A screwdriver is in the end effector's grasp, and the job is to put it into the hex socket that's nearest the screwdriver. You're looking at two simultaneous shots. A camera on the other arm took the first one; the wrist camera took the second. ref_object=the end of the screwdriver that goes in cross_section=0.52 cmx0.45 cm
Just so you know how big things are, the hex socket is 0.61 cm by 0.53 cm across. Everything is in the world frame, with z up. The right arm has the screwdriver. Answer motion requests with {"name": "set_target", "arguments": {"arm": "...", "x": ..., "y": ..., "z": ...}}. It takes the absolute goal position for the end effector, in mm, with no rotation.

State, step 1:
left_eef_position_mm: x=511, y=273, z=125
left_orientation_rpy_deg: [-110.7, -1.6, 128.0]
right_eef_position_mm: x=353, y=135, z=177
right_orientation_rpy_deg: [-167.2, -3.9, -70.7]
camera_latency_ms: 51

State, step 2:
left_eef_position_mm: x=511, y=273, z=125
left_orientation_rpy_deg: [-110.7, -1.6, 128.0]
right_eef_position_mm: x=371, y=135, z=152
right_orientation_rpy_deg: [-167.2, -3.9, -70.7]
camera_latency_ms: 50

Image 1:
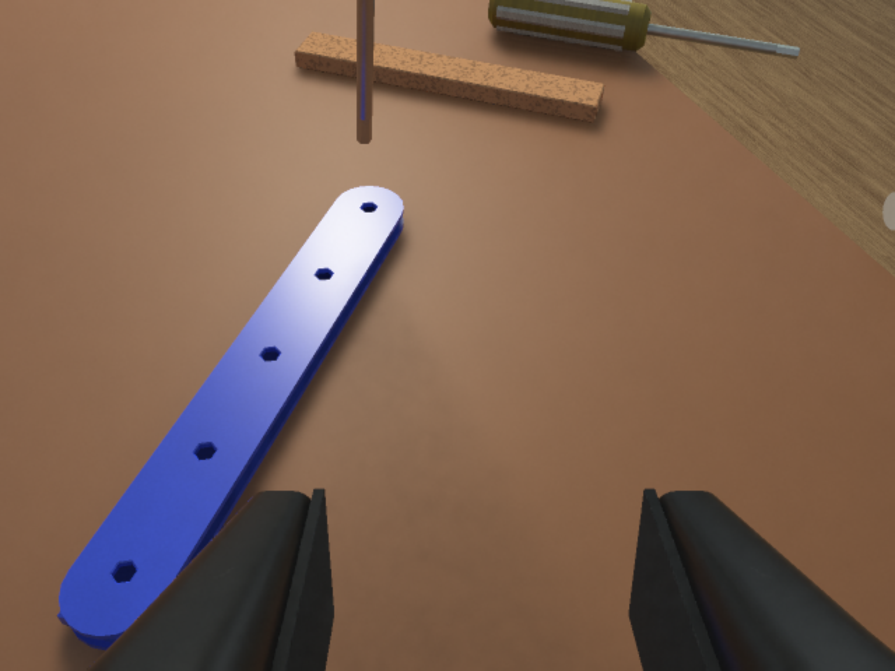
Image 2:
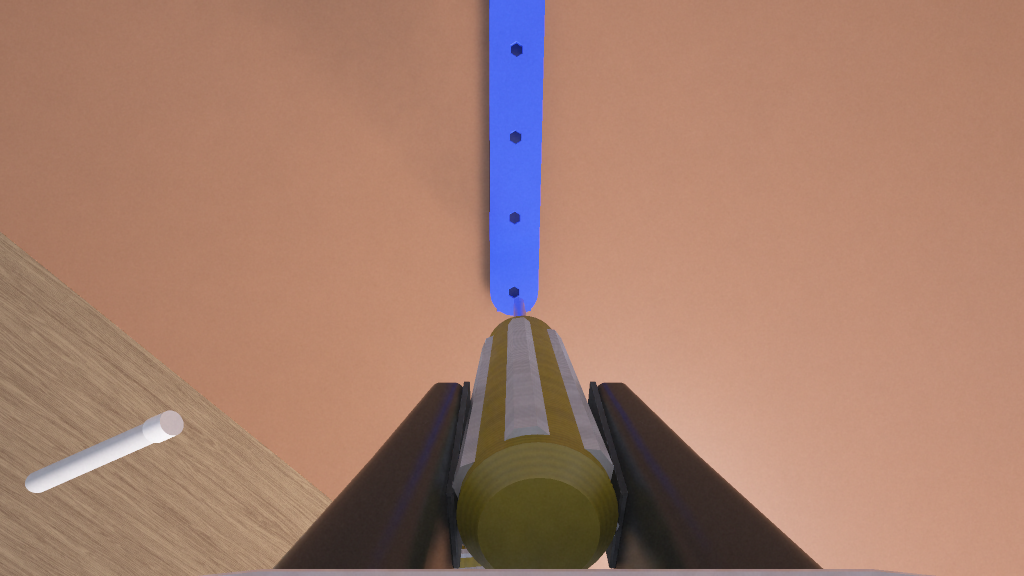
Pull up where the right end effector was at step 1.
x=353, y=135, z=177
